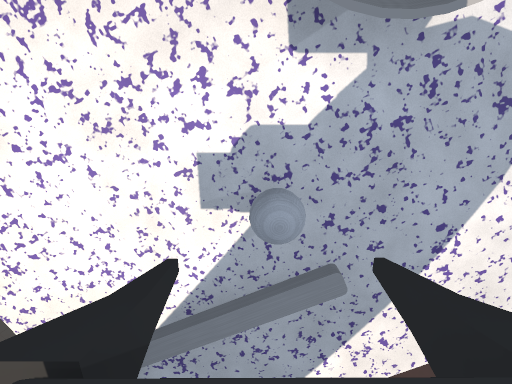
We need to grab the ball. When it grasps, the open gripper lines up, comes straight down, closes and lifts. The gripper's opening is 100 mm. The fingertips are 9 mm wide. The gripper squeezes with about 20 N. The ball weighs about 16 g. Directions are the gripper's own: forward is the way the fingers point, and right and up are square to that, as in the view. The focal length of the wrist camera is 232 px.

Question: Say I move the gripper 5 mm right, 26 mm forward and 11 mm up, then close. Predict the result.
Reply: It slips out of the fingers as they lift.
